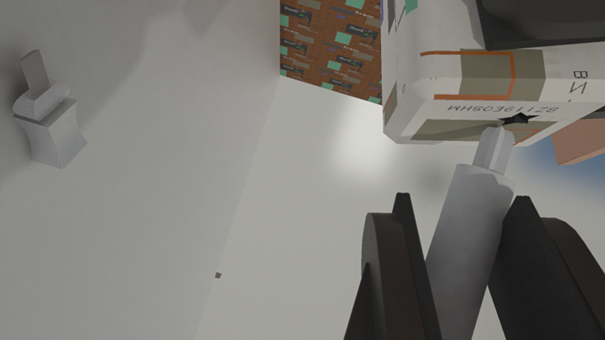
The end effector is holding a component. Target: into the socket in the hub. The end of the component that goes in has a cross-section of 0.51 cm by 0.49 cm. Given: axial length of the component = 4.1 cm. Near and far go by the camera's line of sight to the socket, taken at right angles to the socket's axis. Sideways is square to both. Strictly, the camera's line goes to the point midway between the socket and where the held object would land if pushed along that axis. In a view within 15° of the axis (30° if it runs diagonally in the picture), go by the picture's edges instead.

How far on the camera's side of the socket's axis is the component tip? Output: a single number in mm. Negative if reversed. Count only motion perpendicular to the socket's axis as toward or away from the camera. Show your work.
Tip at [499, 130], socket at [517, 119]
Gap along the axis ≈ 0.8 mm
Pushed straight in, it lands at [499, 126]
Its miss has a component of 4.7 px away from the camera
Scale that way ≈ 1.86 px/mm
Offset = 4.7 / 1.86 = 2.5 mm
Answer: -2.5
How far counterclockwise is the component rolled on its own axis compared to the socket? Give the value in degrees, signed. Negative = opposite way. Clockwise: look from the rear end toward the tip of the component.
-2
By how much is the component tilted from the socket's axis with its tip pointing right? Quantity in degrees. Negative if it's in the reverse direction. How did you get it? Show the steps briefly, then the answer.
Tip at [499, 130]
30 mm back along its center line: [447, 298]
If it were straight, that would be at [517, 313]
The difference has a component of 65.9 px left
At about 7.05 px/mm, that's 65.9 / 7.05 = 9.3 mm
Its rear end leans asin(9.3 / 30) = 18° that way, so its tip points right
Answer: 18
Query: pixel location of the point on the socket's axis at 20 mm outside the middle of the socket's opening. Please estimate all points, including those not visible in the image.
[530, 242]
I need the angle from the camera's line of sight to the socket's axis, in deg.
71
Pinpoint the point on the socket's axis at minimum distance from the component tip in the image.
[517, 124]
